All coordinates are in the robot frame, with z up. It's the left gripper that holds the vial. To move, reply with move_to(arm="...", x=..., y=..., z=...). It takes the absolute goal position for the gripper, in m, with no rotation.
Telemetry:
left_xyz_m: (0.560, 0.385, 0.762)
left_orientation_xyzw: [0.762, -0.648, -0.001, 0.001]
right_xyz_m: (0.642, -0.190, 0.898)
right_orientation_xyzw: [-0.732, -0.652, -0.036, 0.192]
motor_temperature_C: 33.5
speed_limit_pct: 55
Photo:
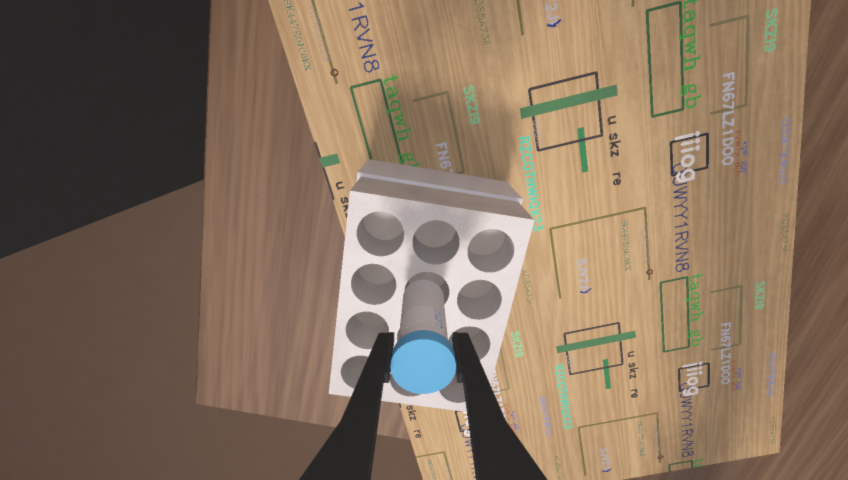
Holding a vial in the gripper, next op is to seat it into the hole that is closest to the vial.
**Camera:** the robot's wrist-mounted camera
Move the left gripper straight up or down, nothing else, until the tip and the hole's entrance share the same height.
move_to(arm="left", x=0.560, y=0.385, z=0.752)
